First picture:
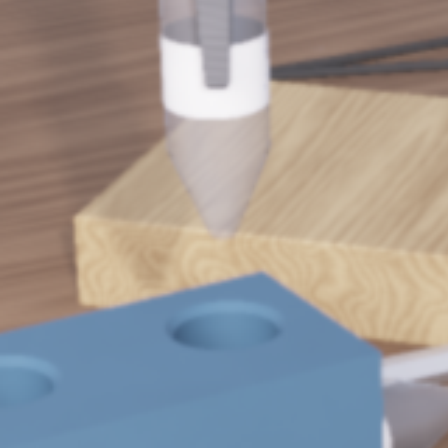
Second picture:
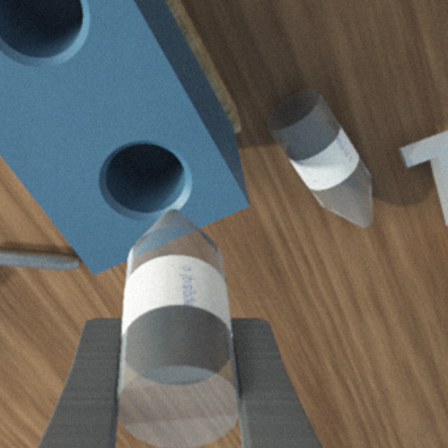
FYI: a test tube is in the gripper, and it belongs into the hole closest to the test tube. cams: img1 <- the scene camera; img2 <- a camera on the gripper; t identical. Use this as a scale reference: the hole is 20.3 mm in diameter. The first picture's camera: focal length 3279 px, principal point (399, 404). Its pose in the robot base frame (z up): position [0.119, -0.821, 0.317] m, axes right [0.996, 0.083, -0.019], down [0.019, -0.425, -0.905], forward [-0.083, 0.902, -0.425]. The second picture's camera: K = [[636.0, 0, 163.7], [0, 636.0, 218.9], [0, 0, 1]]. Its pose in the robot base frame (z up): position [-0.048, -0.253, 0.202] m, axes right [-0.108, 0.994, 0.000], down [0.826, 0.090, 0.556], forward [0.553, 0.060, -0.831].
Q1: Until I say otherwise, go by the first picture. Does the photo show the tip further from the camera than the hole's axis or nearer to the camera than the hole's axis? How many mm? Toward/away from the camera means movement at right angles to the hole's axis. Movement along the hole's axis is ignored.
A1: Further, 7 mm
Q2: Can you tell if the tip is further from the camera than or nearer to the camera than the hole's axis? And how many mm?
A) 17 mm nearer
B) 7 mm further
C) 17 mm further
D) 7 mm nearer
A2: B
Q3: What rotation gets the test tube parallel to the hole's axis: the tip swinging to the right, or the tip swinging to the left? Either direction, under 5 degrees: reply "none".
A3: none
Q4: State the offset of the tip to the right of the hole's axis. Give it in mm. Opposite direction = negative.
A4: 0
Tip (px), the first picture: (223, 234)
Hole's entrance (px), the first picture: (225, 325)
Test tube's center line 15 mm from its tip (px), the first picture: (219, 161)
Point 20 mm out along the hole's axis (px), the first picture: (221, 228)
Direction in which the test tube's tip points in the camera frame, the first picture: [0.02, 0.91, 0.42]
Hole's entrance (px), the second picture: (145, 182)
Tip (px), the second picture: (174, 218)
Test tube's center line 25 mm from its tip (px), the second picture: (175, 288)
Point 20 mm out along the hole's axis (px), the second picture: (143, 227)
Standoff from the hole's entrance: 16 mm
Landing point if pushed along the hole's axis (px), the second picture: (173, 182)
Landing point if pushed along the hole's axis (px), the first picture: (226, 310)
